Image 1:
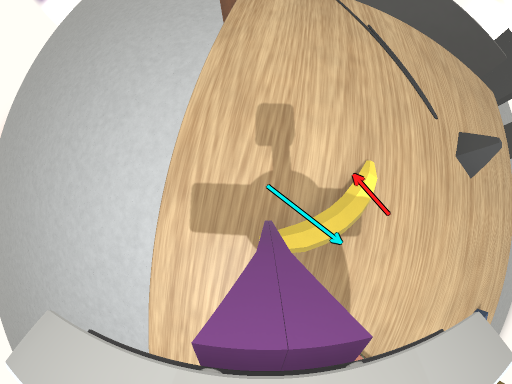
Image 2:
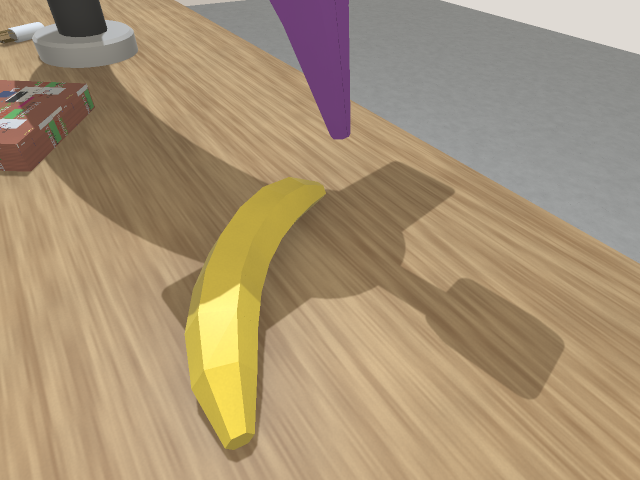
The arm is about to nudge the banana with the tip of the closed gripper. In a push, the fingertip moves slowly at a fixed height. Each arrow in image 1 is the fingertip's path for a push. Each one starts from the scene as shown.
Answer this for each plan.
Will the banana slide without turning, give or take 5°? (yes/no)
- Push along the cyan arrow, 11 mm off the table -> no
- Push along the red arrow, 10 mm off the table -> no
